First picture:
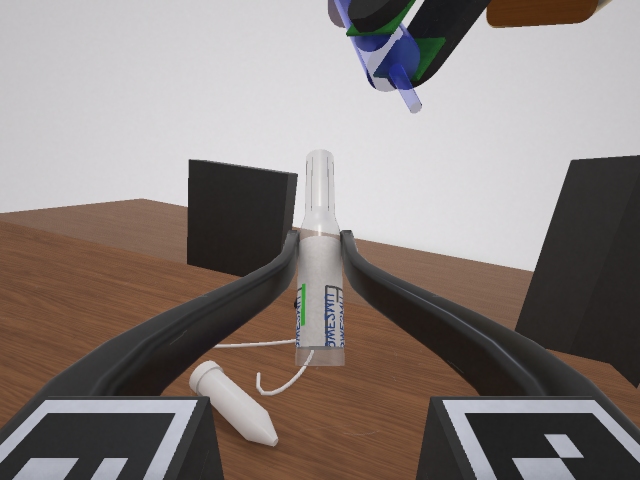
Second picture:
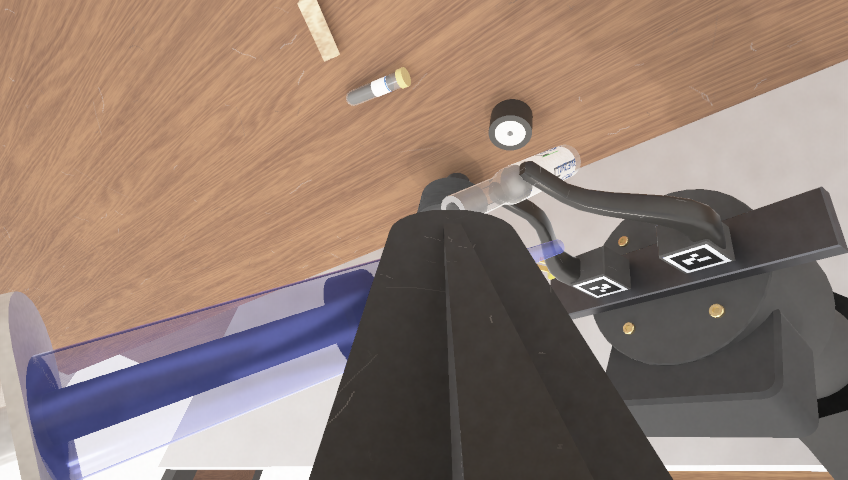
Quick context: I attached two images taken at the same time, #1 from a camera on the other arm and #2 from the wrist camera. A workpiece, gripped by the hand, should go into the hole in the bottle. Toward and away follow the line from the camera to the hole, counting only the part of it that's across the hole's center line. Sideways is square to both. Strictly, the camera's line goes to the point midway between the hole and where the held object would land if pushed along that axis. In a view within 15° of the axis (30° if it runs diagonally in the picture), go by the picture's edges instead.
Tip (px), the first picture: x=415, y=107
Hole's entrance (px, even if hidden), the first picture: x=320, y=158
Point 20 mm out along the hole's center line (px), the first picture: x=320, y=113
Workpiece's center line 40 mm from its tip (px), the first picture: x=379, y=40
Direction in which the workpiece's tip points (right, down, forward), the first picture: [0.14, 0.82, -0.55]
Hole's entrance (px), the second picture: x=453, y=211
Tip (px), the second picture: x=558, y=246
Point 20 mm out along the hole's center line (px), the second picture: x=401, y=234
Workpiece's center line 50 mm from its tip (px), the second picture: x=366, y=311
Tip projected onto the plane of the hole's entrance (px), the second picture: x=559, y=245
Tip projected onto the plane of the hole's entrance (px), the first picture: x=416, y=109
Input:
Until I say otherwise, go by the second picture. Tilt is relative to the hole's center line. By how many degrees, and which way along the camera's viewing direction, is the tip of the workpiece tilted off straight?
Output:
8.0° toward the camera
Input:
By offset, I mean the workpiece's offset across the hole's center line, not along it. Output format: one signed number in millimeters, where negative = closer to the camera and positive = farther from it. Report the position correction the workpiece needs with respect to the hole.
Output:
25.8
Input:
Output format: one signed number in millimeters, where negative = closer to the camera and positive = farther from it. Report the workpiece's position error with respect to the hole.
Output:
-25.8
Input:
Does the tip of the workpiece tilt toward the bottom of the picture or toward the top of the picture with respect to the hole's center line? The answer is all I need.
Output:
Down
